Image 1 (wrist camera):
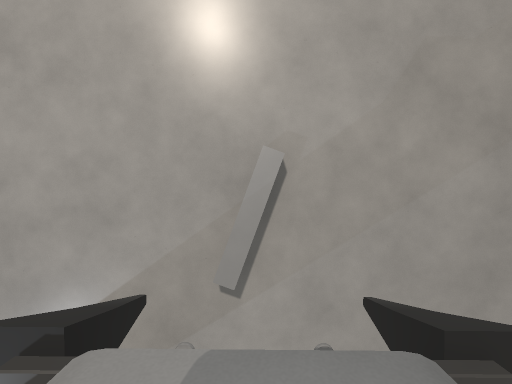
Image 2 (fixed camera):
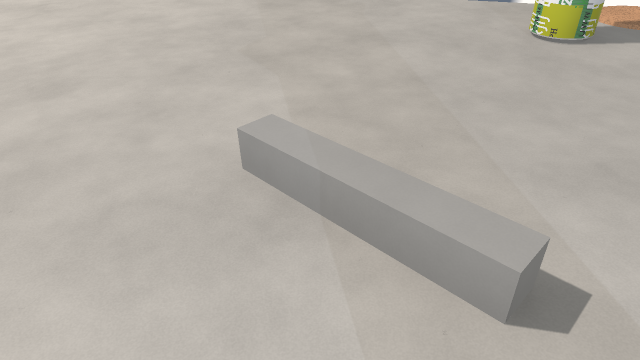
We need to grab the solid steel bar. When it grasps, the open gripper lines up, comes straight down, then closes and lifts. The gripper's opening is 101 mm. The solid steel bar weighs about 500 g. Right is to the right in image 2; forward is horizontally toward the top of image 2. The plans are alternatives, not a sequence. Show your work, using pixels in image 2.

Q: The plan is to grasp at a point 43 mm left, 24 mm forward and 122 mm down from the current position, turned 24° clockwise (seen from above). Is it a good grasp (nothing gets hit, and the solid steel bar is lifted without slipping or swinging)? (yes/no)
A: Open fingertips: (212, 209) and (392, 126)
Their height above the table: 16 mm
Way in: clear.
The fingers overlap it by 7 mm from their tips.
Width at the pads: 21 mm
Once gripped, the pads press on it head-on.
Weight: about 500 g
Center of mass: (361, 195), 27 mm horizontally from the middle of where it's gripped
The pads can hold that.
Answer: yes

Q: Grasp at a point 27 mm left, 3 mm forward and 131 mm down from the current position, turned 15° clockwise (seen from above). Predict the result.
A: Open fingertips: (267, 277) and (418, 157)
Their height above the table: 6 mm
Way in: clear.
The fingers overlap it by 16 mm from their tips.
Width at the pads: 21 mm
Once gripped, the pads press on it head-on.
Weight: about 500 g
Center of mass: (361, 195), 1 mm horizontally from the middle of where it's gripped
The pads can hold that.
Answer: It's held firmly, and lifts cleanly.
